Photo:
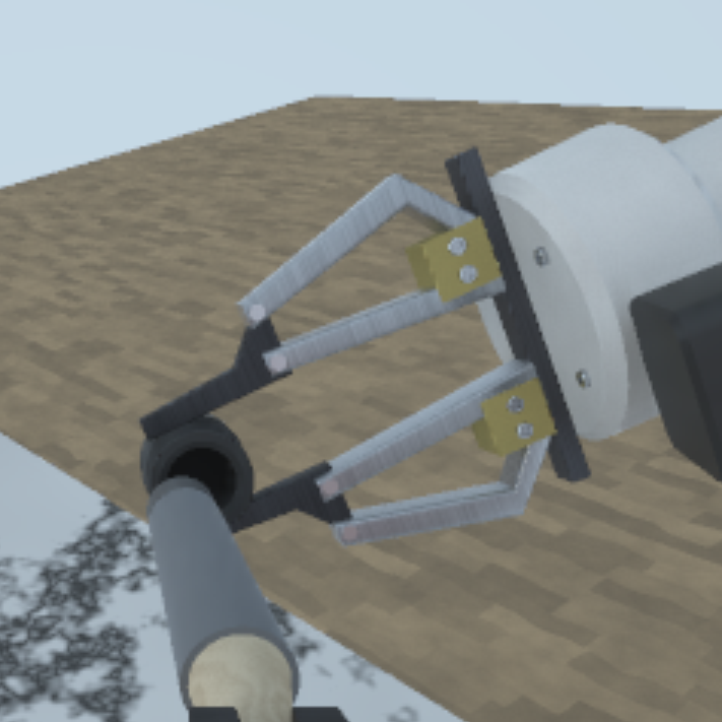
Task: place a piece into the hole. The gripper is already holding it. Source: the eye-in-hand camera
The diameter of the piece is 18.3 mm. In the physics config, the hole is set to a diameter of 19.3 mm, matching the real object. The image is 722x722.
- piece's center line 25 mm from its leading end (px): (189, 534)
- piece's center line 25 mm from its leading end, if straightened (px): (187, 530)
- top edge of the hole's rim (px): (203, 448)
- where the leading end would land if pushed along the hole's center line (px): (178, 503)

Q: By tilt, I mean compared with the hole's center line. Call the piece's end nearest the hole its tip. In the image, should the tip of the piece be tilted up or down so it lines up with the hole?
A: down

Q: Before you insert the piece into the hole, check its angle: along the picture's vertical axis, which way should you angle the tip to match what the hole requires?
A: Down
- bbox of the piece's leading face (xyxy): [150, 480, 211, 539]
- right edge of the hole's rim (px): (237, 483)

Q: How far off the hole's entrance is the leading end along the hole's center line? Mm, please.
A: Hard to tell when looking along the axis: about 0 to 19 mm. A side view would help.

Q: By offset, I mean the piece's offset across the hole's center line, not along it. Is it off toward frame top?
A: No

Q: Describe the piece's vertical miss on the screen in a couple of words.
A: Too far down
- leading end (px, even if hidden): (180, 509)

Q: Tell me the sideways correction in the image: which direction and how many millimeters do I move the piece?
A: Right, 6 mm

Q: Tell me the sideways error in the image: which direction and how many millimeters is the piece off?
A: Left, 6 mm
